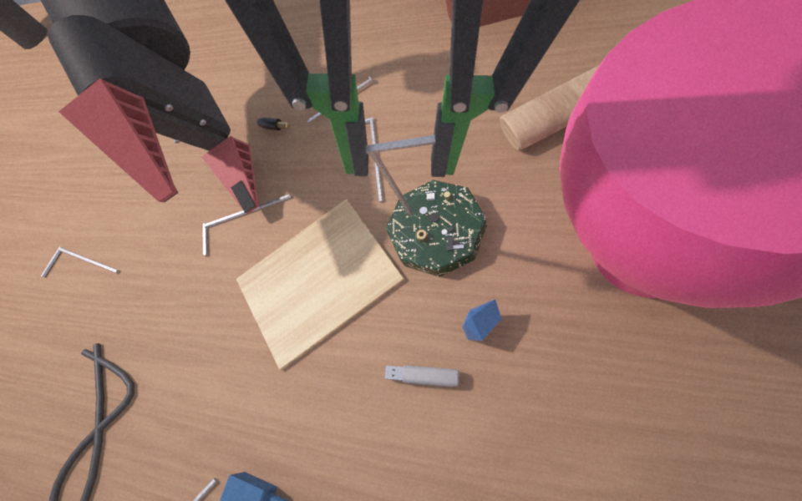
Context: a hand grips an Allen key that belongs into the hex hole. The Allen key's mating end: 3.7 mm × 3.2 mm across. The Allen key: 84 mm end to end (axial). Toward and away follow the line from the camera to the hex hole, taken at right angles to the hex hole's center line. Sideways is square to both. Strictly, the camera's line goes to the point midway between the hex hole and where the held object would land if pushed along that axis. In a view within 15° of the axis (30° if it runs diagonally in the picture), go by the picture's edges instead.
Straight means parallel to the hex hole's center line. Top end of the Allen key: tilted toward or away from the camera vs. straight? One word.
toward
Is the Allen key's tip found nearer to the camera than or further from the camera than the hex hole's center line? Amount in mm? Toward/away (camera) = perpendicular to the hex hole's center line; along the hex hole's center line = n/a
2.1 mm further
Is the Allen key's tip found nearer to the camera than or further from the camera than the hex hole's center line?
further
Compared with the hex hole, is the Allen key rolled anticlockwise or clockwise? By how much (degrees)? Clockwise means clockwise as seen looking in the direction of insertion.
Hard to tell from this view: probably between 34° clockwise and 14° anticlockwise. A closer look or another angle would help.
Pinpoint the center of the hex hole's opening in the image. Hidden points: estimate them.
(421,234)
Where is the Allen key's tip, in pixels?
(411,213)
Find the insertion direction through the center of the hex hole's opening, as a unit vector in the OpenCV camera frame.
[0.25, 0.36, 0.90]
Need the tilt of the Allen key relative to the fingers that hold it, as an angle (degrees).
16
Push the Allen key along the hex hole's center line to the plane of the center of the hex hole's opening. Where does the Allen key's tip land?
(420,231)
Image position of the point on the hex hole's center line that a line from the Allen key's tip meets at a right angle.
(412,216)
